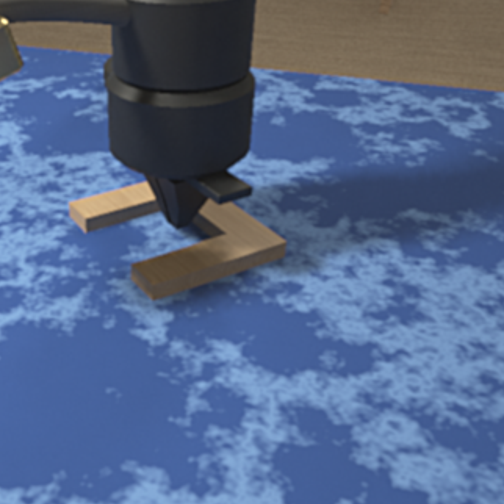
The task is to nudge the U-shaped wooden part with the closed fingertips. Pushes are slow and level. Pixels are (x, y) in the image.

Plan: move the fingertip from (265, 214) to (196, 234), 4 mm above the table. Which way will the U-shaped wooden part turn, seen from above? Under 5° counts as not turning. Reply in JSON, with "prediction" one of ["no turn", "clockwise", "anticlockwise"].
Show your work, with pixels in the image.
In the image, it goes mostly left.
The center of mass is at (182, 224).
The push's line passes below the center of mass.
Pushing left, below the center of mass, turns it clockwise.
Answer: {"prediction": "clockwise"}
